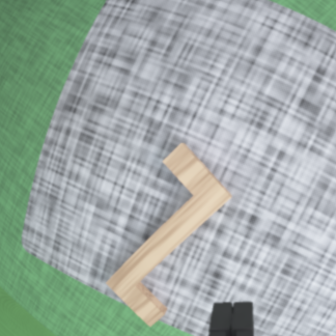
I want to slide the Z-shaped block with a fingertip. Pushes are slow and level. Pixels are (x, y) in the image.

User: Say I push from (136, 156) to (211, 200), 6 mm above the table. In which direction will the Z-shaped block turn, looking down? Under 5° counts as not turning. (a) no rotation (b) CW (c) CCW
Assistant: b

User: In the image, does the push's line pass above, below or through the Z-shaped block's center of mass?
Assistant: Above it

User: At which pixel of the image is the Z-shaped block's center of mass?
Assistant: (163, 241)

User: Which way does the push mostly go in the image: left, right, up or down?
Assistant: right
